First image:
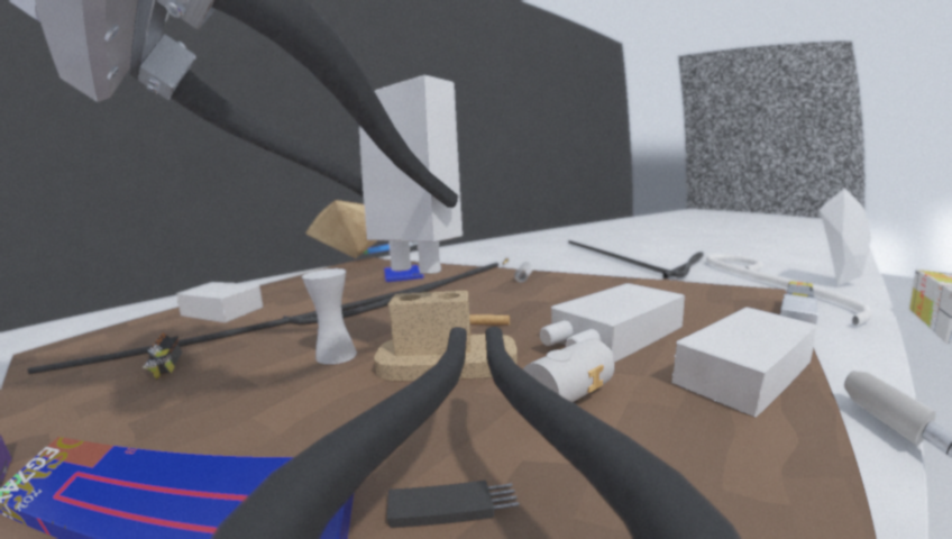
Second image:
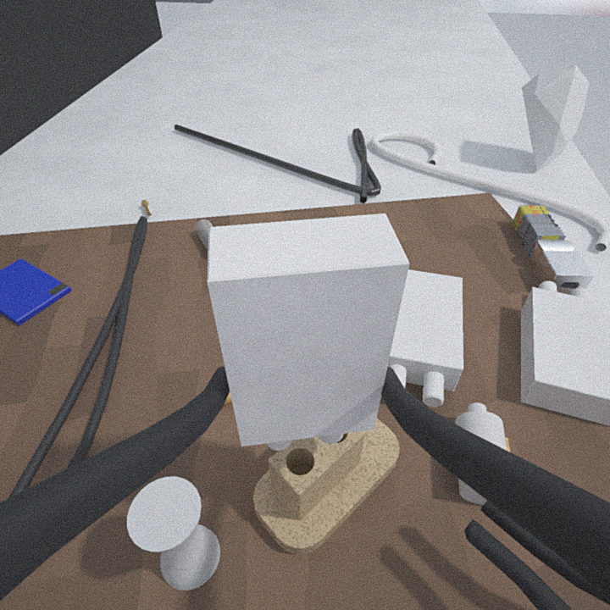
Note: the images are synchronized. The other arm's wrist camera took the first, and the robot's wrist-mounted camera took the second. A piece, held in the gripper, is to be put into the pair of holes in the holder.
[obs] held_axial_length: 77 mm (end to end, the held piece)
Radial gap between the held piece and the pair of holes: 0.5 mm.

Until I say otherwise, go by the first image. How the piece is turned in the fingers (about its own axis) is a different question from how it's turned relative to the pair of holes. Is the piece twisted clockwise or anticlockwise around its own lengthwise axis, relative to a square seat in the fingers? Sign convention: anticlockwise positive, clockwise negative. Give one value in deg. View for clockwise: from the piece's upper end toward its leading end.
8
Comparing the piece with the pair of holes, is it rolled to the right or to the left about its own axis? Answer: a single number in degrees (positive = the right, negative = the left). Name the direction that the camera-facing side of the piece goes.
-35
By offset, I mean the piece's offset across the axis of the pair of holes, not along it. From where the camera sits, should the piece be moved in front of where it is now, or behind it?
in front
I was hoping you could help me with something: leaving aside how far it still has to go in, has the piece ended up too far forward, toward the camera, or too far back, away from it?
back
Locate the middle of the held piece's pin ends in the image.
x=415, y=270
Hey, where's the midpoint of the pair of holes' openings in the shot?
x=429, y=296
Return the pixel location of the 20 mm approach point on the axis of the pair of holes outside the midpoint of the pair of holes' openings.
x=425, y=250
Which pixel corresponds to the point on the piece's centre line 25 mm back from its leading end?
x=410, y=211
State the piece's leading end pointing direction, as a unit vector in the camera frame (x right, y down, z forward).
[0.05, 0.98, 0.20]
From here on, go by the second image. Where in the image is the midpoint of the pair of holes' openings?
x=317, y=445
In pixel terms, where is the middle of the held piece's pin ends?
x=304, y=435
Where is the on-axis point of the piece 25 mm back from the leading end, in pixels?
x=304, y=391
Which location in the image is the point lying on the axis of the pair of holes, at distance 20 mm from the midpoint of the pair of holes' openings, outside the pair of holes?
x=319, y=414
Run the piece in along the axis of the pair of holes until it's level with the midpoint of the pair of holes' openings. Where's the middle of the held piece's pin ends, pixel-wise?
x=304, y=452
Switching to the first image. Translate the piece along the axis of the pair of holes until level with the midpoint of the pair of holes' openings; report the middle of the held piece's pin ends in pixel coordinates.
x=417, y=296
